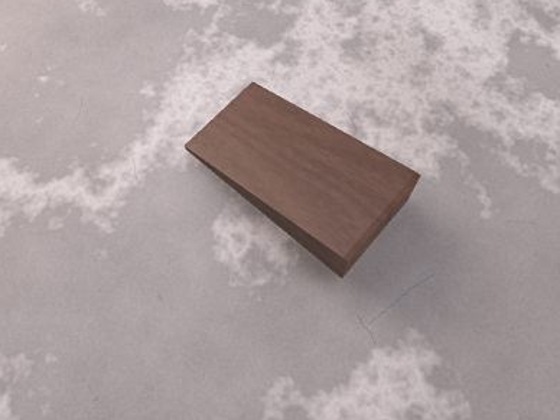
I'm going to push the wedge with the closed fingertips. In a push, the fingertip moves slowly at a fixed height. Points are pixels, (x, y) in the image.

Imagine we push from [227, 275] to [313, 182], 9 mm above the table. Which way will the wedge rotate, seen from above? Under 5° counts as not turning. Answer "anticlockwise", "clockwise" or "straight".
straight
